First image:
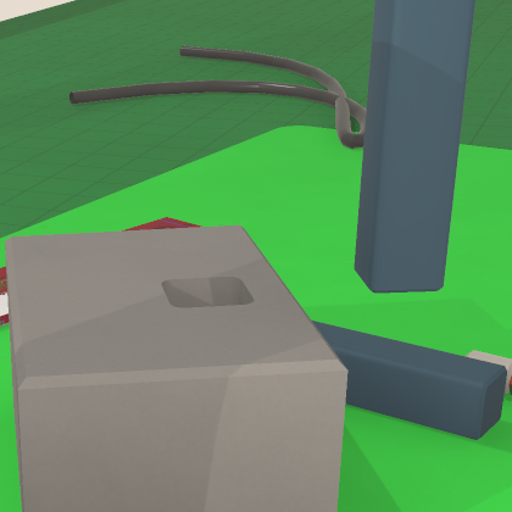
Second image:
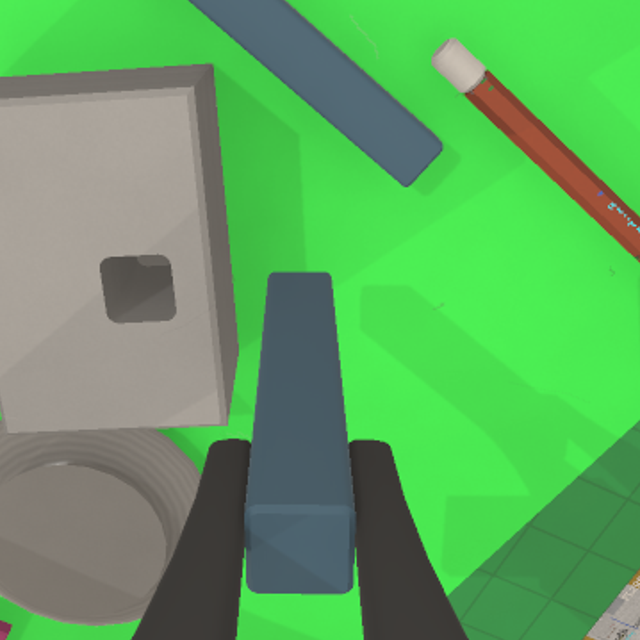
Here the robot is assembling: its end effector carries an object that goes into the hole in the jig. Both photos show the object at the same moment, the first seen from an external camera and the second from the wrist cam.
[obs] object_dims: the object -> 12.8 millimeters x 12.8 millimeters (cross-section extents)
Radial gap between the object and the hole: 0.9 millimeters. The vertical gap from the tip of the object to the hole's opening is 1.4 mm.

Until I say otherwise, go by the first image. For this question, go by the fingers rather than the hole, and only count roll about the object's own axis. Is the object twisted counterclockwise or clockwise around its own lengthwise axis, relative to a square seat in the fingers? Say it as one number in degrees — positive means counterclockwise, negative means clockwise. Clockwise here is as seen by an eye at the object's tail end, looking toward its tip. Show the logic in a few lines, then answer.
Across its tip, its midline runs from (364, 282) to (429, 279)
Square in the fingers, that would run from (364, 282) to (429, 279)
So it's rolled about 0°
Answer: 0
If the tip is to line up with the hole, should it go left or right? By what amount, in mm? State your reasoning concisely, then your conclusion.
Tip at (397, 281), hole at (206, 291)
Gap along the axis ≈ 1.4 mm
Pushed straight in, it lands at (396, 288)
Its miss has a component of 189.5 px right
Scale that way ≈ 5.82 px/mm
Offset = 189.5 / 5.82 = 32.6 mm
Answer: 32.6 mm left
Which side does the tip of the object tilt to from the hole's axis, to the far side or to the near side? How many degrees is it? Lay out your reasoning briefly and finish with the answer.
If it were straight, the object would be seen about 71° from end-on
It's seen about 71° from end-on
Its tail end leans 71 - 71 = 0°
Answer: 0°
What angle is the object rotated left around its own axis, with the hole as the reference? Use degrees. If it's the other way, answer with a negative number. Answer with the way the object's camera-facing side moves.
3
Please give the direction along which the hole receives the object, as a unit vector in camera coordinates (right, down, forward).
[0.03, 0.91, 0.42]
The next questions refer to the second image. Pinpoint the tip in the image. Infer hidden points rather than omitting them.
(299, 300)
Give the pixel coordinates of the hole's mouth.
(138, 289)
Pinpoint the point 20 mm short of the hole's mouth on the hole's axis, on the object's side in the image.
(119, 329)
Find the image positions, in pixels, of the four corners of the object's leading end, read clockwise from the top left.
(271, 273), (328, 273), (327, 325), (272, 325)
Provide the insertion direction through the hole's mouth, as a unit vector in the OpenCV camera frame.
[0.03, -0.38, 0.93]
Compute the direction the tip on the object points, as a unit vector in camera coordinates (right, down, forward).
[0.03, -0.38, 0.93]
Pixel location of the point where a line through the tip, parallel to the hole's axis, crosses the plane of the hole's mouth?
(299, 297)
